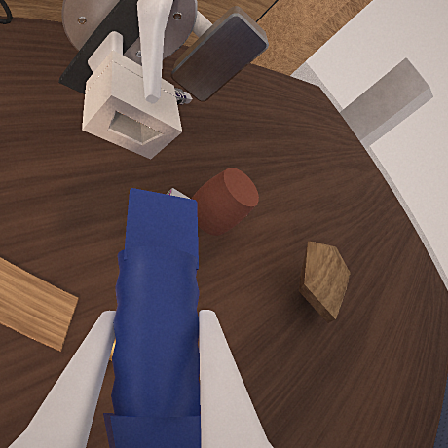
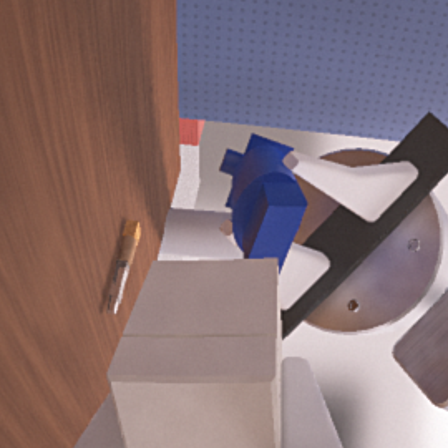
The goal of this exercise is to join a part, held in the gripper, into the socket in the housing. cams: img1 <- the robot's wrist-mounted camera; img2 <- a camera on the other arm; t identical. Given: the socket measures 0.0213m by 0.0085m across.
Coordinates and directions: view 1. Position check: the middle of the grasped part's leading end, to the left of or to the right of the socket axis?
Right
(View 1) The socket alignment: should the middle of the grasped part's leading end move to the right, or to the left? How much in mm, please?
Left, 7.1 mm
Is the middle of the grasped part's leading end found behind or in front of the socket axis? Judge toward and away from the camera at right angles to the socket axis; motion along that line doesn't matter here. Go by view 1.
In front
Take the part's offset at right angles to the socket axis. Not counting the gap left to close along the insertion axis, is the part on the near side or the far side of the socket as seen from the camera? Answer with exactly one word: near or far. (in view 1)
near
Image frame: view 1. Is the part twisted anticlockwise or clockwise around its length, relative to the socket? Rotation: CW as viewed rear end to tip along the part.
Anticlockwise
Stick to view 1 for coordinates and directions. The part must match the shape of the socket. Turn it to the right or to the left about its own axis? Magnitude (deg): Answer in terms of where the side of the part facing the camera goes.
Right, 23°
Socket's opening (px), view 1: [132, 130]
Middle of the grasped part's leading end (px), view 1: [160, 200]
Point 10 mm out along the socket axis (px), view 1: [134, 150]
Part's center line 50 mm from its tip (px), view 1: [157, 368]
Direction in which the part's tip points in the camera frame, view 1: [-0.04, -0.87, 0.50]
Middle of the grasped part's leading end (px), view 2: [273, 242]
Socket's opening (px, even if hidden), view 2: [223, 346]
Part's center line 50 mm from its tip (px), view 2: [261, 186]
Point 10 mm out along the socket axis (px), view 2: [228, 314]
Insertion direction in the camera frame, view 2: [0.01, 0.34, -0.94]
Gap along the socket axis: 35.4 mm
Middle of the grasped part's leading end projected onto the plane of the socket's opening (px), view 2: [270, 333]
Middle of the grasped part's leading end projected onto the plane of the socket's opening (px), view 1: [151, 120]
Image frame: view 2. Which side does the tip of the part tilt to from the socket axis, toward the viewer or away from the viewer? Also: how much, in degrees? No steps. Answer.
Toward, 7°
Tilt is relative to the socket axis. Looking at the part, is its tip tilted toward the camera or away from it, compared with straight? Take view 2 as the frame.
toward
